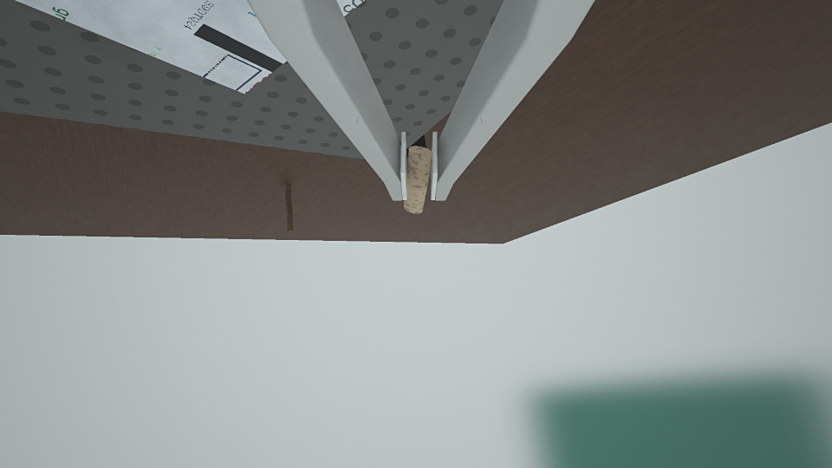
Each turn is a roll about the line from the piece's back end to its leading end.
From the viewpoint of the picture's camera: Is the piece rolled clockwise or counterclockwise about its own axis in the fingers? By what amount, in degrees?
Clockwise, 14.7°
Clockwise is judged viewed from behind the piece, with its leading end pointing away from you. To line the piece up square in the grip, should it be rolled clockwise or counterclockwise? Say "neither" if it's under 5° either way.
Counterclockwise
